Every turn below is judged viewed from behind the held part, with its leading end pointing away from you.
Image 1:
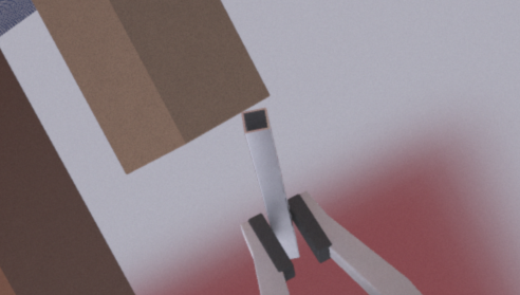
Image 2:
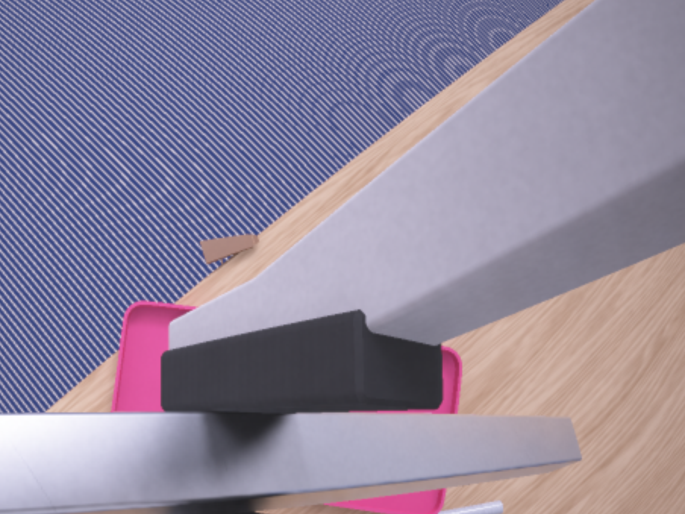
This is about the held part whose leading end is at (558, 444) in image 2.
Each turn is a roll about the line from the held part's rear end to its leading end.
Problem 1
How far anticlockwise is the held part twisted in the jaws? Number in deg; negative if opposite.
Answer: +19
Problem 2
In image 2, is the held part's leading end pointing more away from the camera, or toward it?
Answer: away
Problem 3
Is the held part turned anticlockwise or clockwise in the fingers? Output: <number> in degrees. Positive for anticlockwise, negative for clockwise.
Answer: +19
